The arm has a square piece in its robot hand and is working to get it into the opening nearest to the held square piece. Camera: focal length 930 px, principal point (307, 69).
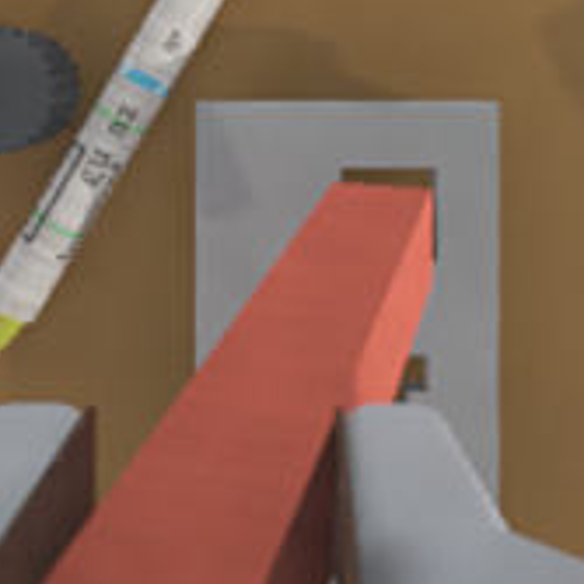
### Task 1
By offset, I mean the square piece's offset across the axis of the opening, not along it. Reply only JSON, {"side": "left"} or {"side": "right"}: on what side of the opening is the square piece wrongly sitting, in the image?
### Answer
{"side": "left"}
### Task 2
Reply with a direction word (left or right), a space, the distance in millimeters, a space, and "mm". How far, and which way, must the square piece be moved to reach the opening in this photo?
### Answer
right 2.2 mm
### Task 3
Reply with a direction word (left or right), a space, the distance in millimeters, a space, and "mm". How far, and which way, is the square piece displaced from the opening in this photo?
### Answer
left 2.2 mm
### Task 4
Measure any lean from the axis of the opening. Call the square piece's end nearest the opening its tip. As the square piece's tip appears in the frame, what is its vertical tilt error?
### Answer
Tip tilted up
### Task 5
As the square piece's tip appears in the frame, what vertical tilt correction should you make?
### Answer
Tip tilted down
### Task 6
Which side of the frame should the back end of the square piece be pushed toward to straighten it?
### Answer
Right
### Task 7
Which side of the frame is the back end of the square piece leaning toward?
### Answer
Left
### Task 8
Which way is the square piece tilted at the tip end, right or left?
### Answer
Right
